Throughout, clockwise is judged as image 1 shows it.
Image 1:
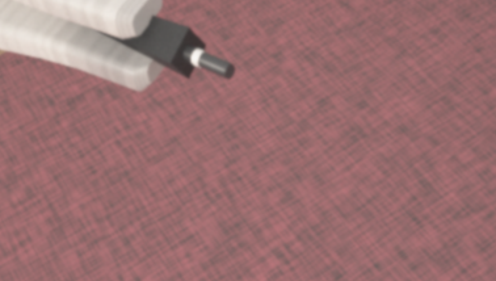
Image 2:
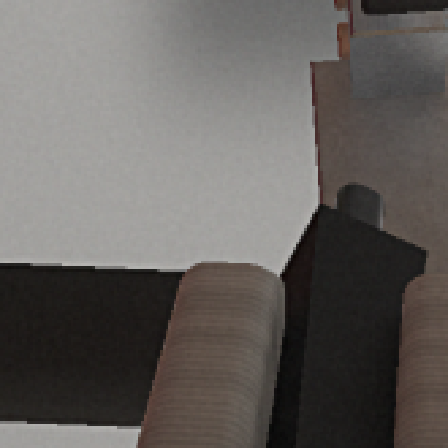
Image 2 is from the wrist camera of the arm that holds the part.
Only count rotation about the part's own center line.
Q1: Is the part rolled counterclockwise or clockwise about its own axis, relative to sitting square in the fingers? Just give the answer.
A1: Counterclockwise
